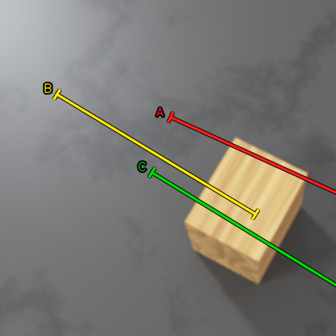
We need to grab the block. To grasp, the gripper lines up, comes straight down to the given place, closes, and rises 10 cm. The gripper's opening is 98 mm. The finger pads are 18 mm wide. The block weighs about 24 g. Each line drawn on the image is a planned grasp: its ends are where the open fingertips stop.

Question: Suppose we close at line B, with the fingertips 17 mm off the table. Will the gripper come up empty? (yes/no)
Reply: yes
